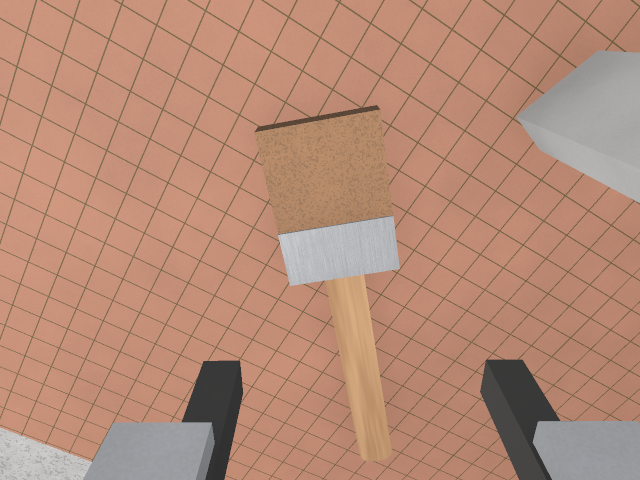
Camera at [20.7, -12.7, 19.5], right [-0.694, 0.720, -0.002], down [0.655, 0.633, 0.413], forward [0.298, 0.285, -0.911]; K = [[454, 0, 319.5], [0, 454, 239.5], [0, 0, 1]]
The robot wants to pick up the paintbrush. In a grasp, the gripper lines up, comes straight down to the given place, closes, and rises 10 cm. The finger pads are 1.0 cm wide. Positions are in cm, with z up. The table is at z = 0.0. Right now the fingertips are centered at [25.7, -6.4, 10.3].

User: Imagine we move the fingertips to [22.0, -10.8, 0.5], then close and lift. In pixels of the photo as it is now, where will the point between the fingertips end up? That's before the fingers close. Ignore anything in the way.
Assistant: [332, 95]

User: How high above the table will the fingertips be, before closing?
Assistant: 0.5 cm

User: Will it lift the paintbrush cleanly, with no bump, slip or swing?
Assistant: No.

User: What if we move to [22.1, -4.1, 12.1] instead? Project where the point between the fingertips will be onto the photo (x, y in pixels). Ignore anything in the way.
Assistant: [568, 394]

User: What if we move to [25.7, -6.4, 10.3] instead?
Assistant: [361, 372]

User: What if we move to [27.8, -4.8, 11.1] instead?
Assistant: [346, 472]

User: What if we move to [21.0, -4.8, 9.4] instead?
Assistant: [536, 281]
